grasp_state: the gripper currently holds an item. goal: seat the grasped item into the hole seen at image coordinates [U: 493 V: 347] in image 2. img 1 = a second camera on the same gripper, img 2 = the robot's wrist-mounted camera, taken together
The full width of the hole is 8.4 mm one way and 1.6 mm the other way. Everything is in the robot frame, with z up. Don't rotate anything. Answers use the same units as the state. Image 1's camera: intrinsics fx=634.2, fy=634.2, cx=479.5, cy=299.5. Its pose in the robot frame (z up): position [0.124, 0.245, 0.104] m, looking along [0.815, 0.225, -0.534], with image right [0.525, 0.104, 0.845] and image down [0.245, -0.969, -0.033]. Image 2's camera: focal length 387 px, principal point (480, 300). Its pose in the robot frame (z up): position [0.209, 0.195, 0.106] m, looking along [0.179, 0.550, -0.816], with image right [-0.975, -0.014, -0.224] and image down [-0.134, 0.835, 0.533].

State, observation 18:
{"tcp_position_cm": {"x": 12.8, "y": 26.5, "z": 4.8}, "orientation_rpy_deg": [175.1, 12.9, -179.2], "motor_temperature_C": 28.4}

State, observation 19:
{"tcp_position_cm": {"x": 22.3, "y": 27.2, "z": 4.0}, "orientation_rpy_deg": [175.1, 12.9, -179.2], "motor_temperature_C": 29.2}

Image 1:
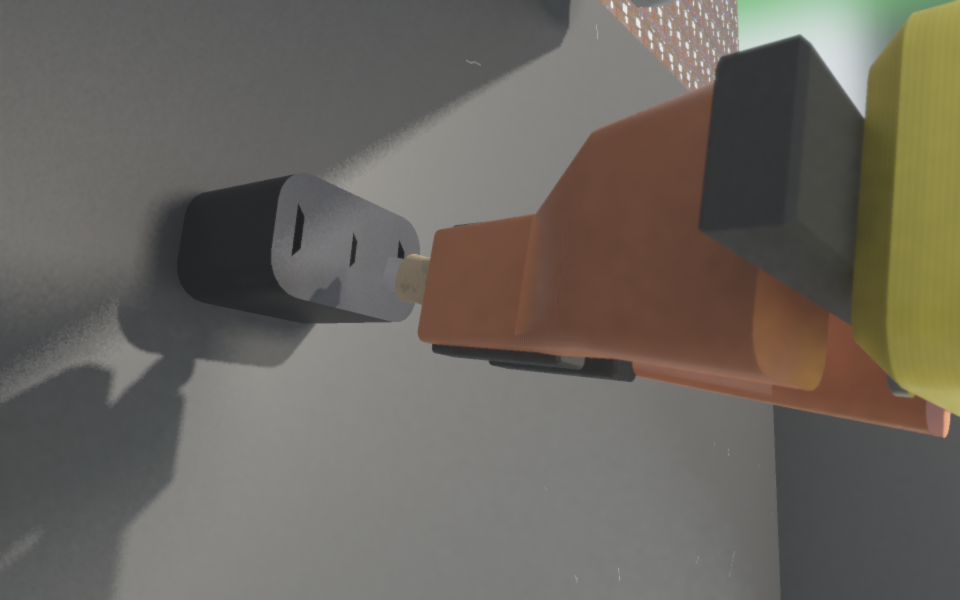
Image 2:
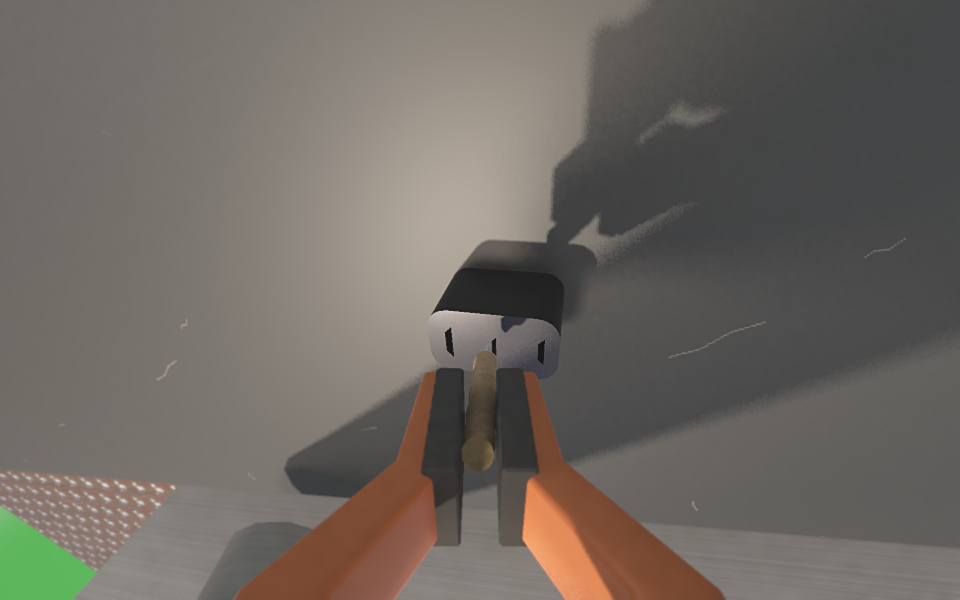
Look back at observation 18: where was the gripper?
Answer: {"x": 12.8, "y": 26.5, "z": 4.8}
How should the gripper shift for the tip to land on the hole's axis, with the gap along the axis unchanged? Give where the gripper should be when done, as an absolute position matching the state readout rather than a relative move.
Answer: {"x": 22.2, "y": 27.8, "z": 4.0}
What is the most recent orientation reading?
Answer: [175.1, 12.9, -179.2]
